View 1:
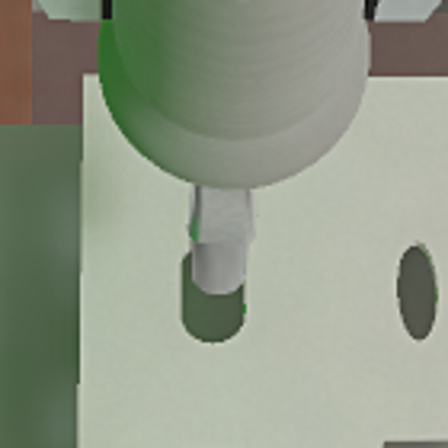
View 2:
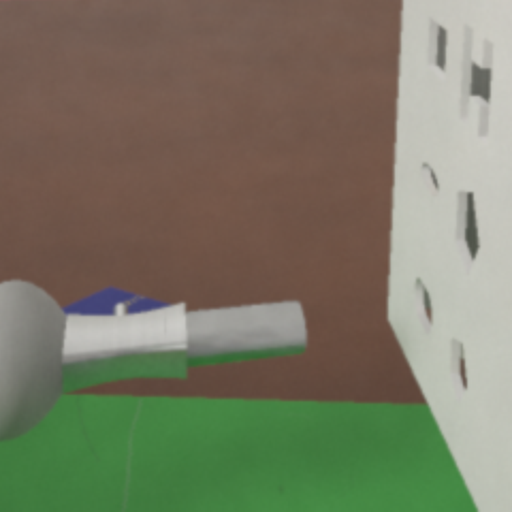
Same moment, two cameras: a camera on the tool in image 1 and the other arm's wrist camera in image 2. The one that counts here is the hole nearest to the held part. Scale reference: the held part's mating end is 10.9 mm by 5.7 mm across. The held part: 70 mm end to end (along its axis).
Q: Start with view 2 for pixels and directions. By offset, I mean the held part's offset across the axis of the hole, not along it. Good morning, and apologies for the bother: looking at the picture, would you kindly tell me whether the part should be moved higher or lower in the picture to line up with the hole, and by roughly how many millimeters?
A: Higher, by 1.3 mm
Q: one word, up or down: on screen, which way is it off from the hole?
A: down
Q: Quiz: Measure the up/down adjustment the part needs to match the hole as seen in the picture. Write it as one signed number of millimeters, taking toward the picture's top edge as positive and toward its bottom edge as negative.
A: +1.3 mm
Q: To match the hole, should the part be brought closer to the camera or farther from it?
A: Farther
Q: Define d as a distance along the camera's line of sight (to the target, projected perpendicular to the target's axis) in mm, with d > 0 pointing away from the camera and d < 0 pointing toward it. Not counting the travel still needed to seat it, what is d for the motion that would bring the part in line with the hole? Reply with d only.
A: 2.9
